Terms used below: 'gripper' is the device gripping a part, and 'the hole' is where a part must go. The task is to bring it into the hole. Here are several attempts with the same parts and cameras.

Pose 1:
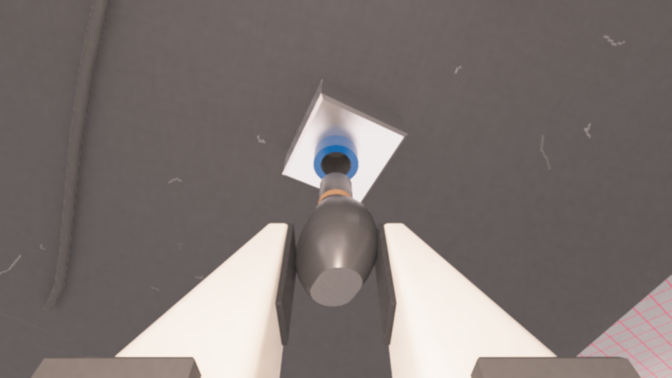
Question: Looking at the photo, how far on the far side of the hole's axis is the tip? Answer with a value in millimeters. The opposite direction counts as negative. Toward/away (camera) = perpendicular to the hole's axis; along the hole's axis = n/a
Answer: 0.0

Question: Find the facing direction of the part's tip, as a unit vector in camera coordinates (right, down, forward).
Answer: [0.00, -0.58, 0.82]

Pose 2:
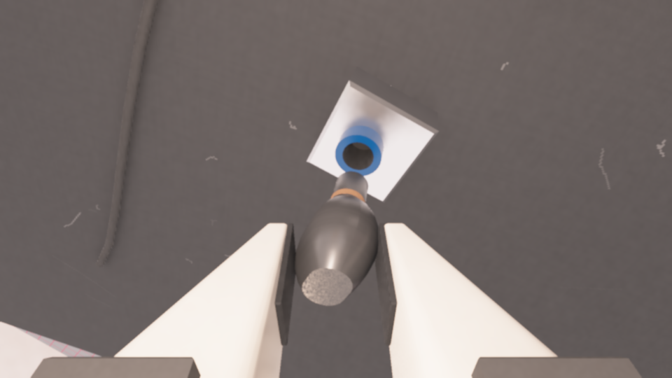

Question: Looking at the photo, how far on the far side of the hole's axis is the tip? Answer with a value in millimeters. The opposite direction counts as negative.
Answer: 3.6

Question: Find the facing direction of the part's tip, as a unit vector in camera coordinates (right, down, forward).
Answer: [0.18, -0.59, 0.79]

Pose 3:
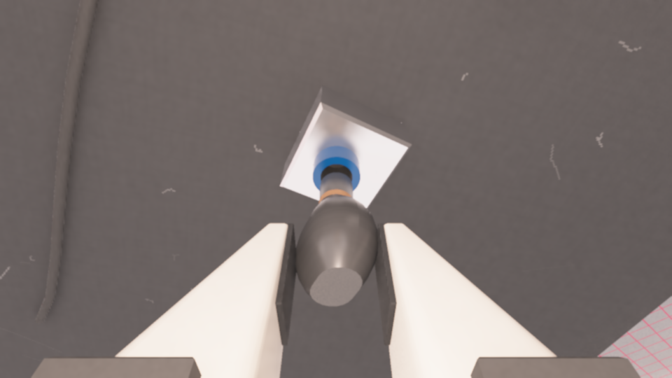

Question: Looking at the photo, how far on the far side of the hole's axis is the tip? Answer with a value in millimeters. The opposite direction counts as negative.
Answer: 0.0

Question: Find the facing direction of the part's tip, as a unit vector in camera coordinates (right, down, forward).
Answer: [0.00, -0.58, 0.82]

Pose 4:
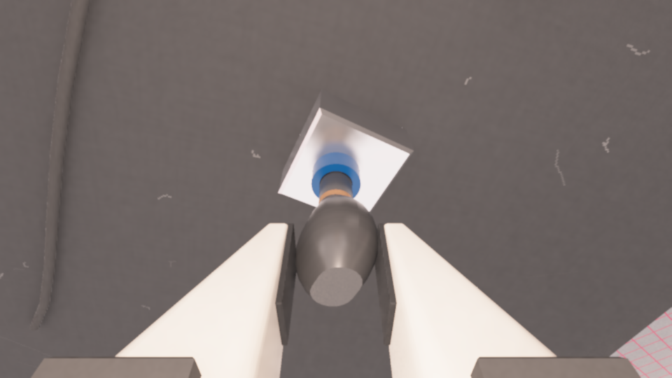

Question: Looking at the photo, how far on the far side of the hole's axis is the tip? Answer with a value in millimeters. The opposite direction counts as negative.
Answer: 0.0

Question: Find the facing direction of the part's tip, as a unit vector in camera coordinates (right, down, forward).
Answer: [0.00, -0.58, 0.82]

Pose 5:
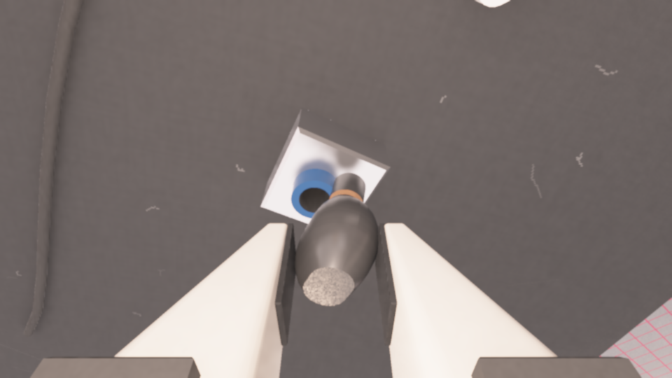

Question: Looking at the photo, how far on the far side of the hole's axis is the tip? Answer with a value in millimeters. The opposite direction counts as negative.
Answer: -6.2

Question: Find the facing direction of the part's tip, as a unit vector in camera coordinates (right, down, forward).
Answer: [0.15, -0.58, 0.80]

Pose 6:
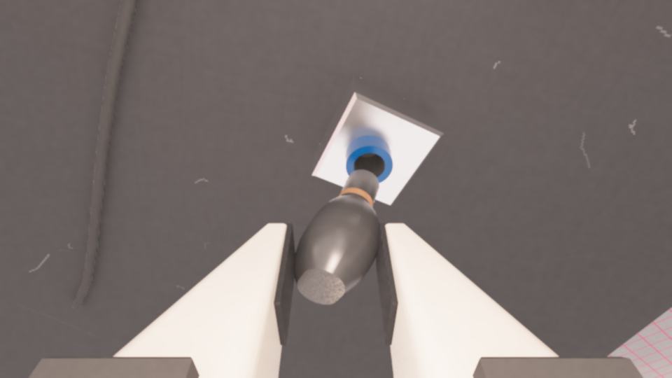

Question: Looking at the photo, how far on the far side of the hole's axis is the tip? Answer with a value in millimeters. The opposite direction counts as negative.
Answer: -0.5

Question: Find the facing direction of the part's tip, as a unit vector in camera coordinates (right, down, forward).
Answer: [0.30, -0.60, 0.74]

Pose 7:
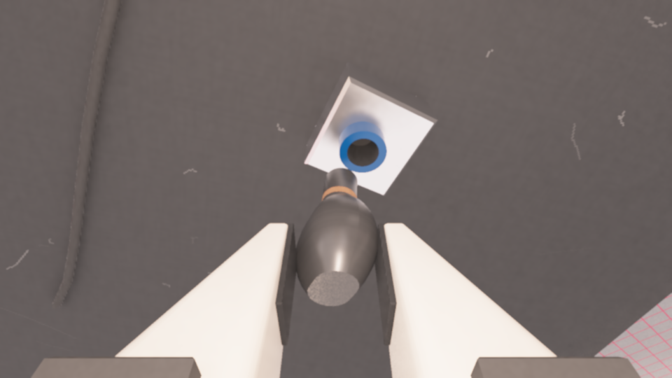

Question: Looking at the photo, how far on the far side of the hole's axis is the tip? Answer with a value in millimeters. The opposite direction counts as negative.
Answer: 3.4

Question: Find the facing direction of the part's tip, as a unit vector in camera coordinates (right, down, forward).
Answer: [0.06, -0.63, 0.77]

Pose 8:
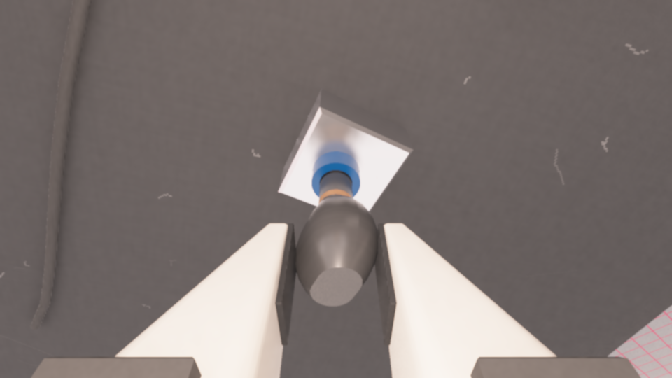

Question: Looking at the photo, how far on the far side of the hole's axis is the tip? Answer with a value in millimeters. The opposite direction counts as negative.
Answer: 0.0

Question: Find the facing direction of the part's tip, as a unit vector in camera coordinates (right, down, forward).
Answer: [0.00, -0.58, 0.82]
